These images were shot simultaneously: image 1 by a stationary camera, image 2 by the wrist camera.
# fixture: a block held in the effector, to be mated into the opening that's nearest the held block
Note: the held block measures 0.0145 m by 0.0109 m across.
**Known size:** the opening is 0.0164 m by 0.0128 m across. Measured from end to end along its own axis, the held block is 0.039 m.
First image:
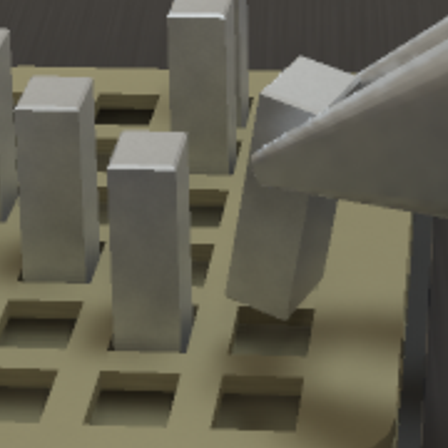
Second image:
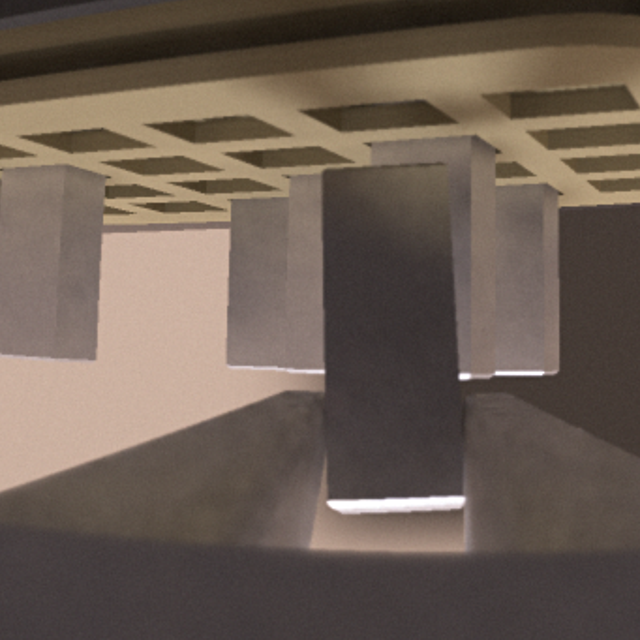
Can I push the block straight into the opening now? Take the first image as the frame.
Not yet. Swing the block's tail end 9° left and 8° away from the camera, pivoting on its tip. Turn it 20° counterclockwise, as seen from its tail end. Move the block 1.4 mm away from the camera. Then slide it straight in.
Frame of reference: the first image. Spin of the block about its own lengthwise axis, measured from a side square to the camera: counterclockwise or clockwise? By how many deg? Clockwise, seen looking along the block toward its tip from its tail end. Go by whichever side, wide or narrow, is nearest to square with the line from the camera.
Clockwise, 19°
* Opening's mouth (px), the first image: (271, 330)
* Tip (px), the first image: (273, 289)
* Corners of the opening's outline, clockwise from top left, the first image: (238, 306), (314, 308), (307, 356), (227, 354)
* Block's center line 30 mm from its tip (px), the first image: (302, 131)
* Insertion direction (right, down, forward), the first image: [0.01, 0.95, 0.30]
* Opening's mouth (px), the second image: (379, 117)
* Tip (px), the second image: (386, 181)
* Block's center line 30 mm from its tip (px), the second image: (396, 431)
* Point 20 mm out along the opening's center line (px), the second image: (376, 280)
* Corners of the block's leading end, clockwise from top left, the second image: (326, 168), (442, 162), (442, 193), (335, 198)
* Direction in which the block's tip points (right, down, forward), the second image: [-0.04, -0.91, 0.42]
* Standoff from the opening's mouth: 8.2 mm
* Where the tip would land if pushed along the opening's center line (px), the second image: (387, 115)
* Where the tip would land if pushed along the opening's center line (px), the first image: (274, 334)
